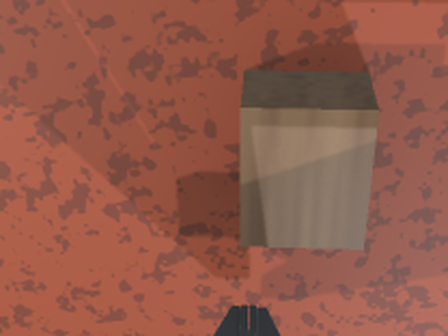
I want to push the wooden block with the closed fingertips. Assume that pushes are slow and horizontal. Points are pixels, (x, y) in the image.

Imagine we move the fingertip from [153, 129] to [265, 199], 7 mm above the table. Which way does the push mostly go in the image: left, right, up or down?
right

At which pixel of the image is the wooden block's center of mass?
[304, 160]

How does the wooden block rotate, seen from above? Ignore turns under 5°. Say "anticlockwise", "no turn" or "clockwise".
anticlockwise
